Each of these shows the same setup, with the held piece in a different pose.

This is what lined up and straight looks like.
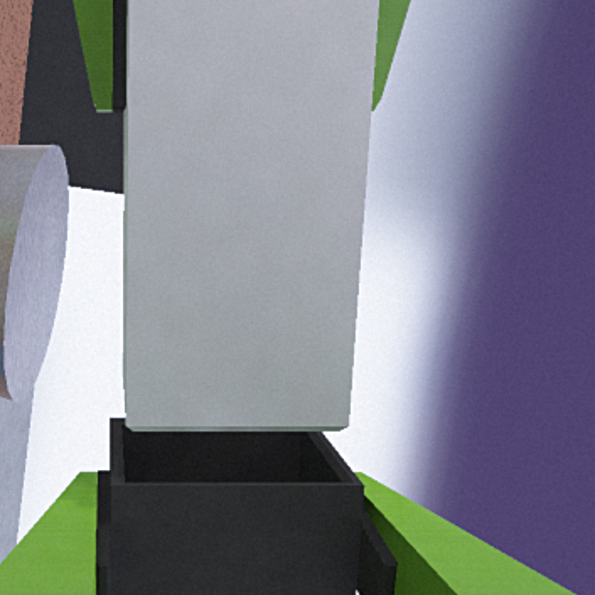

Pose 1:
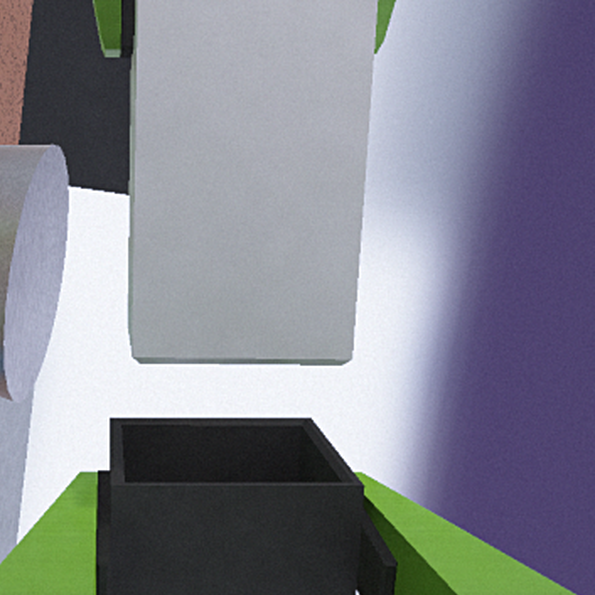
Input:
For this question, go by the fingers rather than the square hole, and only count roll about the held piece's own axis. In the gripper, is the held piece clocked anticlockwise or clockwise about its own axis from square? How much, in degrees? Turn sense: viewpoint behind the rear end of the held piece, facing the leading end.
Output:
0°

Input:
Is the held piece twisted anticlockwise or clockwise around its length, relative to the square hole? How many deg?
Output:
0°

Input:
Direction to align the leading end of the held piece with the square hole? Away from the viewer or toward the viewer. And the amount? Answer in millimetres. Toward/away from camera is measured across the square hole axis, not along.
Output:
4.0 mm toward

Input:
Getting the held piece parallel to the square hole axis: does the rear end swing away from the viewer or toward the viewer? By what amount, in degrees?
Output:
2° toward
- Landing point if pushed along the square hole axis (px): [224, 440]
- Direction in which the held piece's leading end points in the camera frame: [-0.01, 0.97, 0.22]

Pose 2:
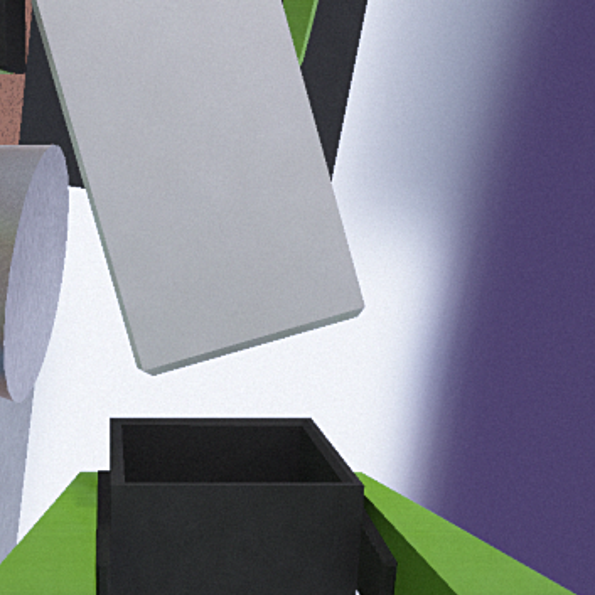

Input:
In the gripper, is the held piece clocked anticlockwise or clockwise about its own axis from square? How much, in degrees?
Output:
13° anticlockwise

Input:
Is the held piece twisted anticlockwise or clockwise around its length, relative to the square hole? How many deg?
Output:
1° anticlockwise

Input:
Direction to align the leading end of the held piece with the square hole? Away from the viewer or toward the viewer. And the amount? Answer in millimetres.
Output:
1.5 mm away

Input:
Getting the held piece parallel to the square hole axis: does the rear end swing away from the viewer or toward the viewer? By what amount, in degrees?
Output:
10° toward
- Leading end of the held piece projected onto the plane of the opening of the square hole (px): [236, 450]
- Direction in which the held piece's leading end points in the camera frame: [0.28, 0.96, 0.05]

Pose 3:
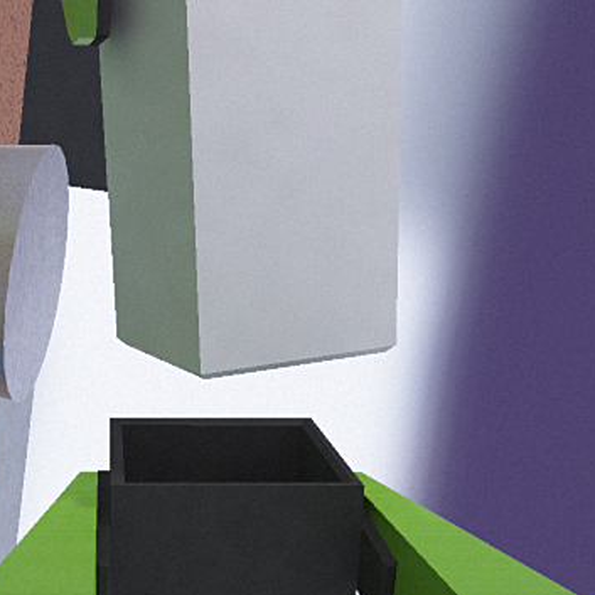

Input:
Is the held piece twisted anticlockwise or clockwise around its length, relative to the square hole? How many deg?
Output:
20° anticlockwise

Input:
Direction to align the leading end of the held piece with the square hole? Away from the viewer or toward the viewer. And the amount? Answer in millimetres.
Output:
0.6 mm toward
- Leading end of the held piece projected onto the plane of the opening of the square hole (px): [244, 447]
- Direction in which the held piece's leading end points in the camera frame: [0.06, 0.97, 0.25]

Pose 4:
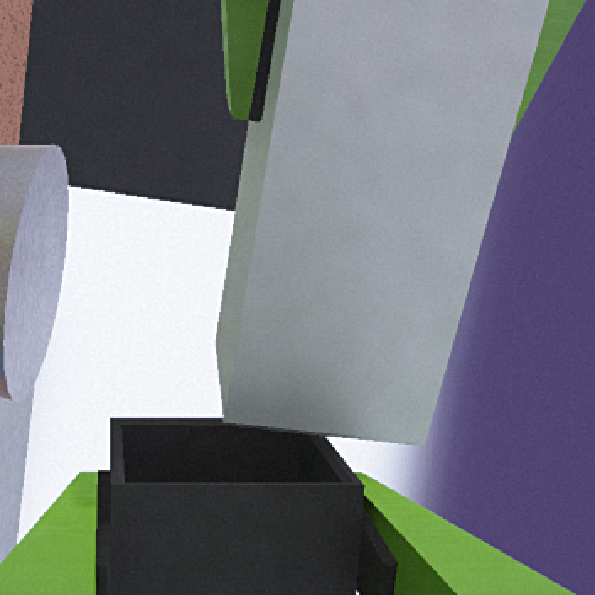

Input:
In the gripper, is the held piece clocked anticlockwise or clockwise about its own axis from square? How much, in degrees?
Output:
0°

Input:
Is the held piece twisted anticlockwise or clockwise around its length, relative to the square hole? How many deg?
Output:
3° clockwise

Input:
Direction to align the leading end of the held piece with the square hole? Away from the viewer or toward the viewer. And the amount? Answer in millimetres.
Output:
16.5 mm toward

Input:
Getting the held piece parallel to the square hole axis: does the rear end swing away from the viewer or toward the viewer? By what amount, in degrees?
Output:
11° away
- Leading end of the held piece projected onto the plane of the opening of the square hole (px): [307, 425]
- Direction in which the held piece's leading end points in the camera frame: [-0.09, 0.89, 0.45]

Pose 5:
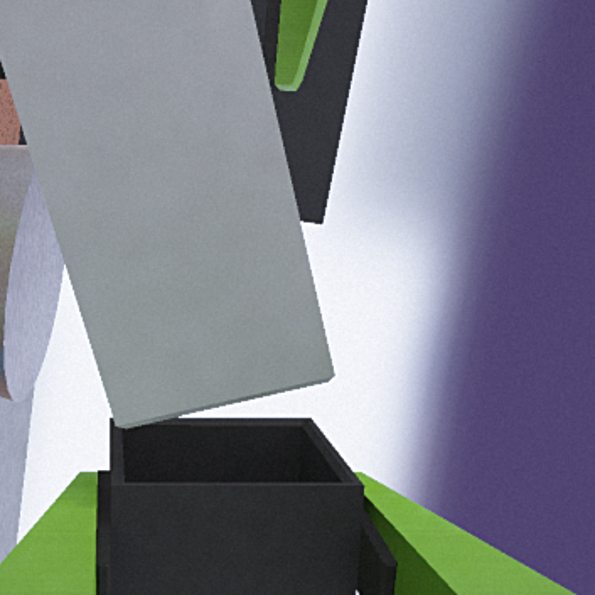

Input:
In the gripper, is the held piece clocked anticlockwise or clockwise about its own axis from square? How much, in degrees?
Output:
9° anticlockwise

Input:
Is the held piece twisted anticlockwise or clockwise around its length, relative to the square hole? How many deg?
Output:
8° clockwise

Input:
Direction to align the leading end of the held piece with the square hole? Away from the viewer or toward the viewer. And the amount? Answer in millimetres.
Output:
0.1 mm away

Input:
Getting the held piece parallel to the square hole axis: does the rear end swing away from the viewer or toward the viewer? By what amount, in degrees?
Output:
7° away
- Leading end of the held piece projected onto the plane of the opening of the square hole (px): [222, 447]
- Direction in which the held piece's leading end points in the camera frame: [0.28, 0.91, 0.32]

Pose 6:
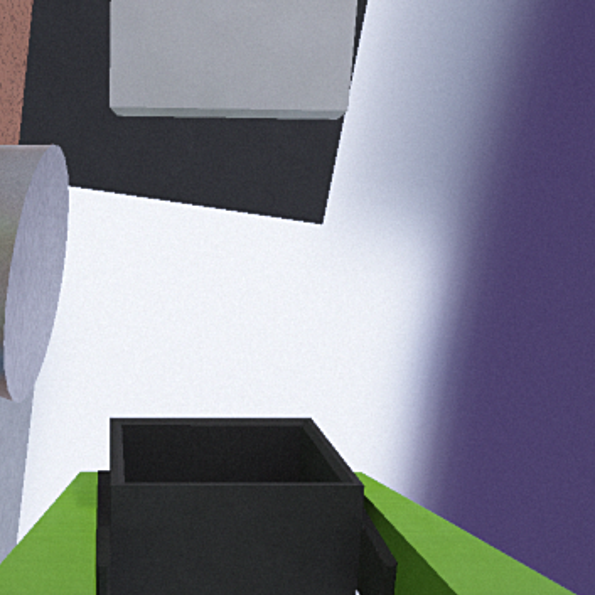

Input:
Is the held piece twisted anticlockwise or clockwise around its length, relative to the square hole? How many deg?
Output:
1° clockwise

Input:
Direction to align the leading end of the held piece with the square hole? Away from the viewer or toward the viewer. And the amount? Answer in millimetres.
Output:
2.7 mm toward

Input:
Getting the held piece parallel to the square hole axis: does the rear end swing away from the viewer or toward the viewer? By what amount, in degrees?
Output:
2° away
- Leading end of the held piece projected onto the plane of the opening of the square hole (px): [207, 442]
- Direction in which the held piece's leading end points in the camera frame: [-0.02, 0.96, 0.29]

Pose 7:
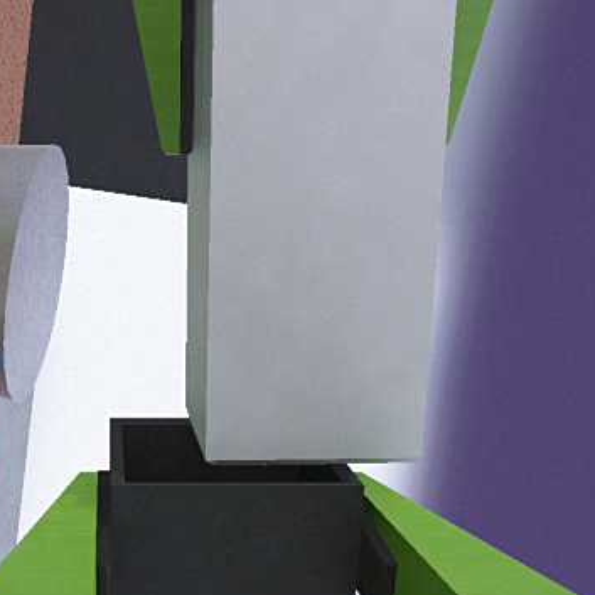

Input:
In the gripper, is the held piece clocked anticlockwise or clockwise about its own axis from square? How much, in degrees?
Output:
5° anticlockwise

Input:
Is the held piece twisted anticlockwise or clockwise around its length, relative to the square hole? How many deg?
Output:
1° anticlockwise

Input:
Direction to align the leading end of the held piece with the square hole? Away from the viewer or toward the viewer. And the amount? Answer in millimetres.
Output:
4.7 mm toward

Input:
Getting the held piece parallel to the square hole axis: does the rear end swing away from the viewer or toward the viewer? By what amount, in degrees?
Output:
0°
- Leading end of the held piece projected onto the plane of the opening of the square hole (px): [291, 442]
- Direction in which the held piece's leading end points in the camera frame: [0.01, 0.97, 0.25]
